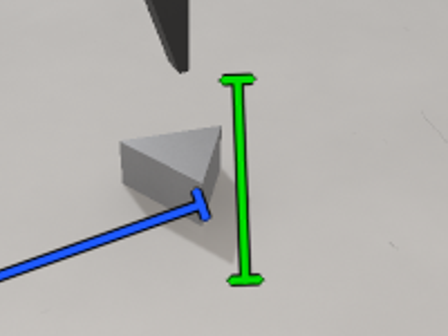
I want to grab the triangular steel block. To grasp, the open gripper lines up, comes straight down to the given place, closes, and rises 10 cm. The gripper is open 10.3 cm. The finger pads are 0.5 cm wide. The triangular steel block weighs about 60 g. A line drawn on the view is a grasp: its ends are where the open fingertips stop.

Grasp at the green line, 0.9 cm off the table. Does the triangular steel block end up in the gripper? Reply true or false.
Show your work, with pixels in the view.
Open fingertips: (237, 79) and (245, 280)
Way in: clear.
Between the pads: nothing. They close 0.4 cm to the side of it.
Answer: false
